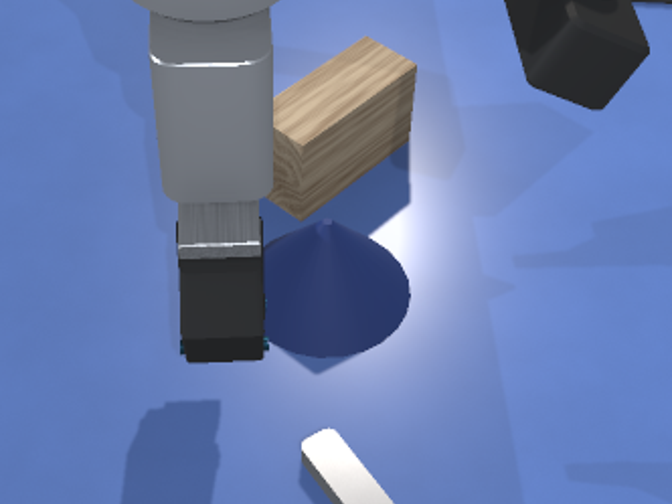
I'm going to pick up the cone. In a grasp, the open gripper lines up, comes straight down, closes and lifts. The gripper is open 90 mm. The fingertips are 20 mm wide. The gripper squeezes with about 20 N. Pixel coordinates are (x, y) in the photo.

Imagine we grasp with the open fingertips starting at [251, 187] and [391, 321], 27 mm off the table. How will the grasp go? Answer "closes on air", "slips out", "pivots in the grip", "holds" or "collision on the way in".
slips out
